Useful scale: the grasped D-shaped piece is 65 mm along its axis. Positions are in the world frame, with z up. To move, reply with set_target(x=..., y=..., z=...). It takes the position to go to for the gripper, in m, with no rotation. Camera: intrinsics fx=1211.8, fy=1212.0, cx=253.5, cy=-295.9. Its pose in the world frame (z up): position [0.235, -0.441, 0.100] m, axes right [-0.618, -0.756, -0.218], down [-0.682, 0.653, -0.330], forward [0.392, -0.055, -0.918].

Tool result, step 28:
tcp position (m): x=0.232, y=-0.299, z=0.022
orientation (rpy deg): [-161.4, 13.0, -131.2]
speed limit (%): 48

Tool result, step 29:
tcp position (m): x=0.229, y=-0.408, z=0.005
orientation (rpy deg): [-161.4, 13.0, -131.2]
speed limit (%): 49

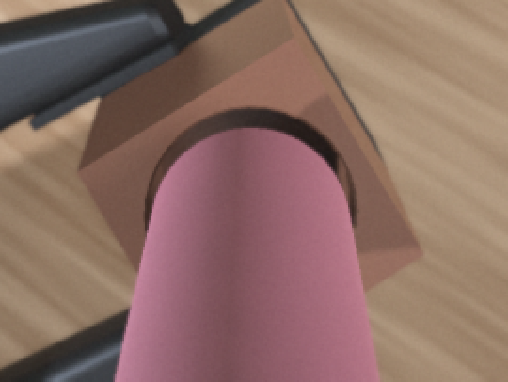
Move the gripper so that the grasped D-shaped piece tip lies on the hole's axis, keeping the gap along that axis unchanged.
set_target(x=0.227, y=-0.407, z=0.004)

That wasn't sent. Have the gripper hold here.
set_target(x=0.229, y=-0.408, z=0.005)
